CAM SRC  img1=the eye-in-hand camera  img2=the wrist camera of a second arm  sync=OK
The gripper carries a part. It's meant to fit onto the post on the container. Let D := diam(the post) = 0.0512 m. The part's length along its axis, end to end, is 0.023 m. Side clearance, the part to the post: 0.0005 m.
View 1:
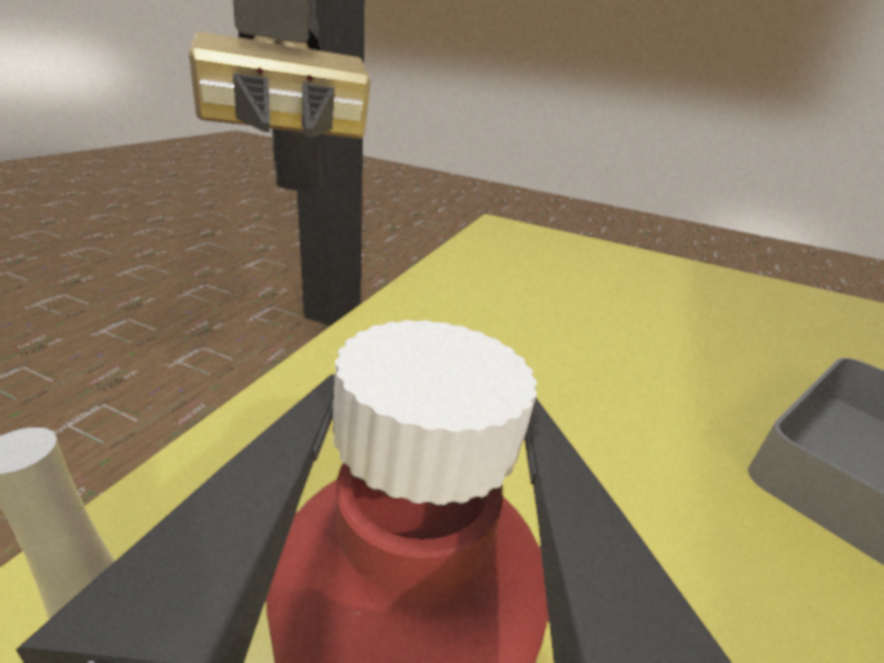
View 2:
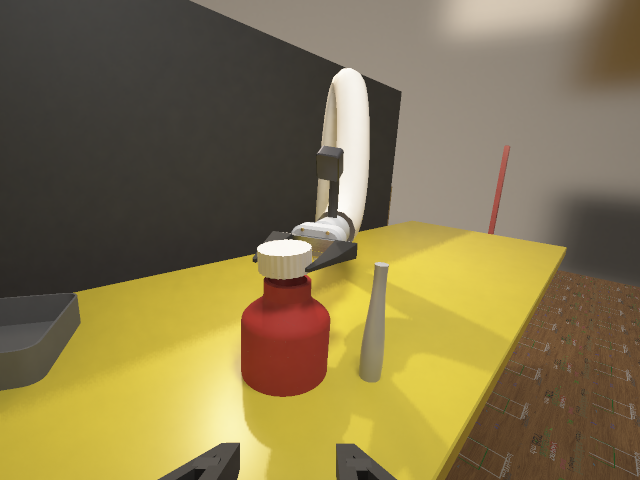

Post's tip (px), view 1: (421, 479)
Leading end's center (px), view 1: (427, 431)
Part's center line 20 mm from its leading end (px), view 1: (436, 376)
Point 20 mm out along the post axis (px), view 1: (426, 429)
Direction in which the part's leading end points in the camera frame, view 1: [-0.14, 0.88, 0.45]
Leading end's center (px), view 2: (285, 268)
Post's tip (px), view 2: (287, 278)
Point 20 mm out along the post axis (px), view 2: (288, 261)
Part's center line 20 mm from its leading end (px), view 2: (284, 250)
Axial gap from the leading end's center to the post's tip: 13.4 mm
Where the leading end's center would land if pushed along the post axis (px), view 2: (285, 280)
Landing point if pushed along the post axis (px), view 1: (423, 463)
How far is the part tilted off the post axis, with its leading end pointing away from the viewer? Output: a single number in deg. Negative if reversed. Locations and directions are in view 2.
2
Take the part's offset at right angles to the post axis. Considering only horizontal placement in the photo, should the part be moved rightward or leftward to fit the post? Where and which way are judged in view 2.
It should be moved rightward.
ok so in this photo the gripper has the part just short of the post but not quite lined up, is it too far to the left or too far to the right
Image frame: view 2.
too far to the left
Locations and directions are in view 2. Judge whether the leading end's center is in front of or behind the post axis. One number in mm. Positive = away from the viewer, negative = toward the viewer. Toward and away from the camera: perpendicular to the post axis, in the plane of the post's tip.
-5.7
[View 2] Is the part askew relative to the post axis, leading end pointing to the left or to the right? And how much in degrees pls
Right, 4 degrees
